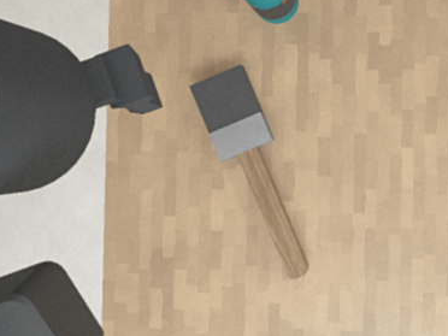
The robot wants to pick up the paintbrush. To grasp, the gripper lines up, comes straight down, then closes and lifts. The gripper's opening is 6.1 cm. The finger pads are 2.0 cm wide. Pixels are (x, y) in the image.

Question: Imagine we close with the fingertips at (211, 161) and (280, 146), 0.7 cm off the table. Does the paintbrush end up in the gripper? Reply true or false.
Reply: true
